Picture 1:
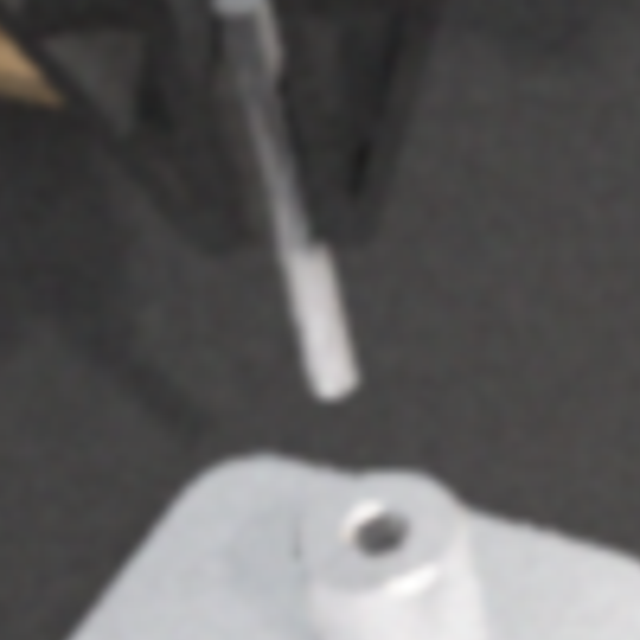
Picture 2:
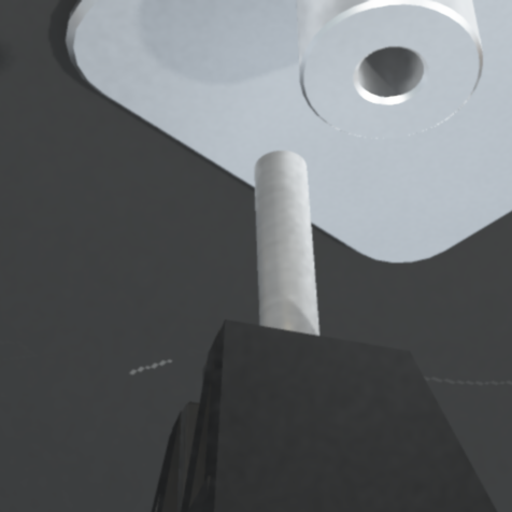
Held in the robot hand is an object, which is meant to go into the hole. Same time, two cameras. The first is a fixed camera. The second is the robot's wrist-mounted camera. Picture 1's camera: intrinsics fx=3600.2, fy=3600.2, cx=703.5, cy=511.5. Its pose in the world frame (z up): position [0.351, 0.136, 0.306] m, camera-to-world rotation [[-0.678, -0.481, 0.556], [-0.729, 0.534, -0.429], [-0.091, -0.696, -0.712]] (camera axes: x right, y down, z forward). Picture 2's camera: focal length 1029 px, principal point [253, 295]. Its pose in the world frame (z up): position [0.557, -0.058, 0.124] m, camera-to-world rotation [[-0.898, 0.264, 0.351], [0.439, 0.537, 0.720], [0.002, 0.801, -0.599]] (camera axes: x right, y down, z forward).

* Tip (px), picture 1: [333, 379]
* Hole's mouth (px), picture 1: [378, 530]
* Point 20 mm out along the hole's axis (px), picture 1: [346, 387]
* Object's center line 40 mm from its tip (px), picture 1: [258, 75]
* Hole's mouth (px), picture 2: [390, 75]
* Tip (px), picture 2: [280, 168]
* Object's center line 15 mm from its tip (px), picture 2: [288, 308]
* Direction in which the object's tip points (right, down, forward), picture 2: [-0.03, -0.81, 0.59]
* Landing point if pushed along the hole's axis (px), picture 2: [278, 78]
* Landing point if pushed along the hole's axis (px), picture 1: [351, 462]
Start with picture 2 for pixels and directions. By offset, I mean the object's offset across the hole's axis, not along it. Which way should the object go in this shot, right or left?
It should go right.
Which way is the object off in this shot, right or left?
It's off to the left.
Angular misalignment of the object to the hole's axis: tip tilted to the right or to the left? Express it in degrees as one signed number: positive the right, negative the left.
-1
